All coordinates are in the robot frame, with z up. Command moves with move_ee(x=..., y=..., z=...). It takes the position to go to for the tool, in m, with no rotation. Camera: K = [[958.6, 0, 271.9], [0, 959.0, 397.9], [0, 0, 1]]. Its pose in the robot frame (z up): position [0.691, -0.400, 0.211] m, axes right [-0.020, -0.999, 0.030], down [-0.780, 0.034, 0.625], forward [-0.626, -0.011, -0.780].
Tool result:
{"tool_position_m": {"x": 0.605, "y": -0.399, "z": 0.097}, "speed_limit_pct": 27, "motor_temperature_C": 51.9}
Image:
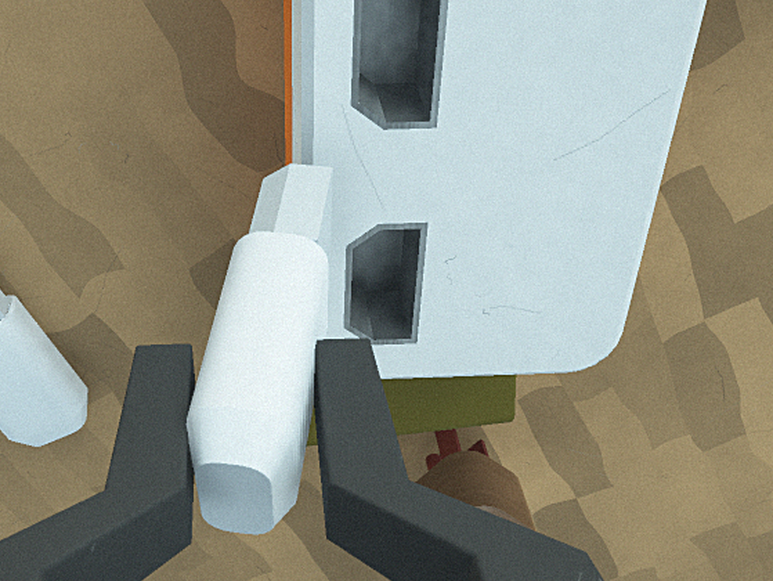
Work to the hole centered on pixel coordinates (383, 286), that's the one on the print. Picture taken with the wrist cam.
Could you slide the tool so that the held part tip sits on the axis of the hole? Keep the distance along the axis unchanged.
move_ee(x=0.589, y=-0.415, z=0.097)
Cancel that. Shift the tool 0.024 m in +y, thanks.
move_ee(x=0.605, y=-0.375, z=0.097)
